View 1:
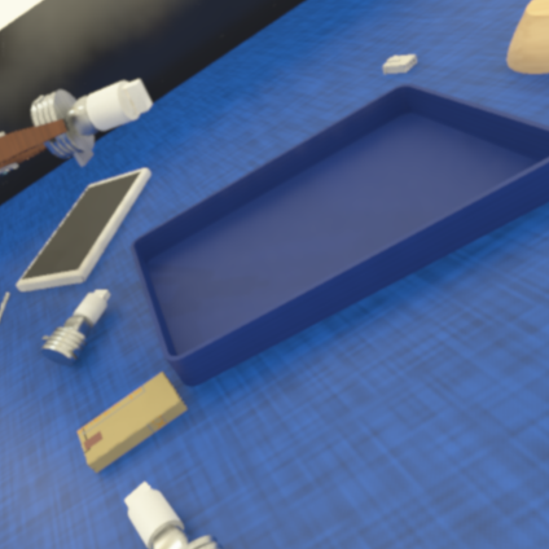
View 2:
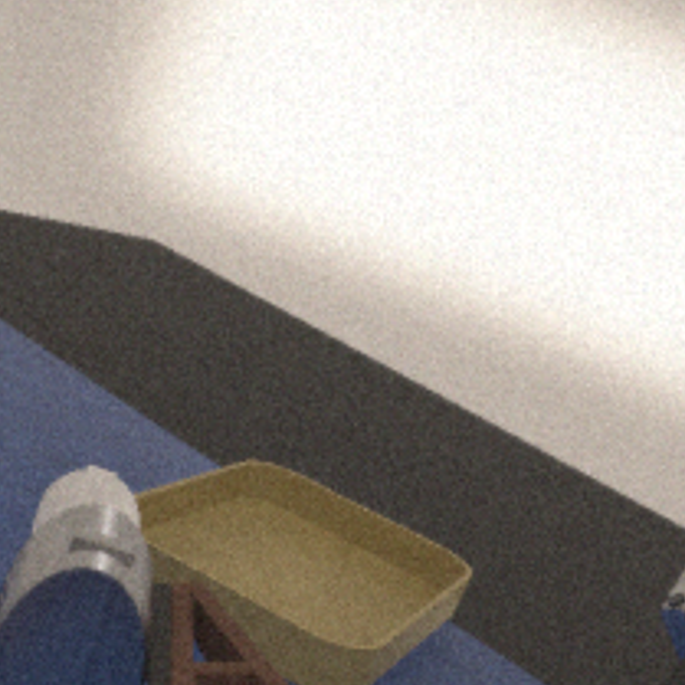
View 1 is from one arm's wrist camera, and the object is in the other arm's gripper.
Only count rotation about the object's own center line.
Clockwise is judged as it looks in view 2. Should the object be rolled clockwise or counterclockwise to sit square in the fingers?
counterclockwise

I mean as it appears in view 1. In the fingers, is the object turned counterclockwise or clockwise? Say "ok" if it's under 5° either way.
counterclockwise

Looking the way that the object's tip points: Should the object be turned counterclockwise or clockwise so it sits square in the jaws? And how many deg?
counterclockwise, 18.9°
